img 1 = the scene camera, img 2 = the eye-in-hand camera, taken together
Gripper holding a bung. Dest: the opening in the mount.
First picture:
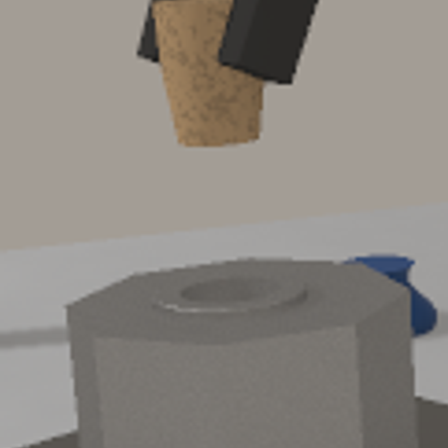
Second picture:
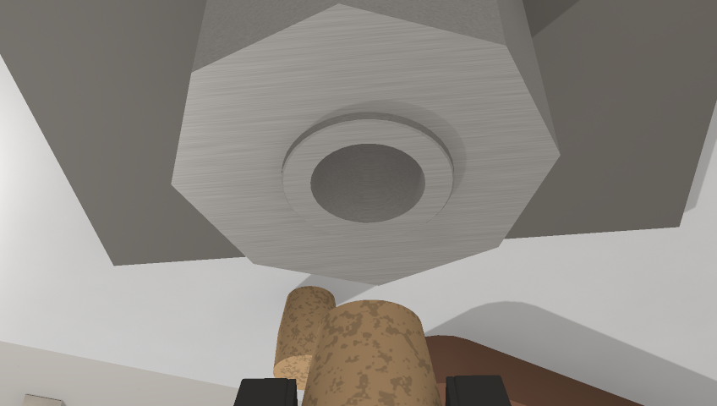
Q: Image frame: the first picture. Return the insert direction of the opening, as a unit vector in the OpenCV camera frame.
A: [0.07, 0.97, 0.25]

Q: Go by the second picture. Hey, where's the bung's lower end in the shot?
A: (370, 329)

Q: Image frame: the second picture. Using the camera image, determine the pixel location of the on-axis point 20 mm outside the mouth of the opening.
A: (369, 260)

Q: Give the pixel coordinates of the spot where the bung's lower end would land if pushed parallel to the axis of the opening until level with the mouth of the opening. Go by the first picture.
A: (230, 289)

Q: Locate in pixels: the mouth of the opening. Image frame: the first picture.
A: (230, 289)

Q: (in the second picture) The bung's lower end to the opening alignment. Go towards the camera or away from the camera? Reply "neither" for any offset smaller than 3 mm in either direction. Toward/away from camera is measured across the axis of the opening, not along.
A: neither

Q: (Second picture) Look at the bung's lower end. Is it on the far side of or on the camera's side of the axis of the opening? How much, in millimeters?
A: 0.1 mm to the camera's side

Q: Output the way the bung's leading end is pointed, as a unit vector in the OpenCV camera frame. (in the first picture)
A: [0.07, 0.97, 0.25]

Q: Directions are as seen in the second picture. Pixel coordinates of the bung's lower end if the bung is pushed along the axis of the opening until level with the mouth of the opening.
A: (367, 185)

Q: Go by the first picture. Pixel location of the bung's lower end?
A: (219, 139)

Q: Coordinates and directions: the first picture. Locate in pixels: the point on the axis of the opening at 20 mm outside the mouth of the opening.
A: (224, 206)

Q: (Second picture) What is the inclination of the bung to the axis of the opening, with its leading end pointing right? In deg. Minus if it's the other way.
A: 0

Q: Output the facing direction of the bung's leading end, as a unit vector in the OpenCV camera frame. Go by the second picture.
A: [0.00, -0.74, 0.67]

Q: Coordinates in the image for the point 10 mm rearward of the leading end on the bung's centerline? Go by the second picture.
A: (371, 379)

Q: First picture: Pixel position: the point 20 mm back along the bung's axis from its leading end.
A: (212, 52)

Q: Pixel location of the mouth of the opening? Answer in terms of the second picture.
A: (367, 185)
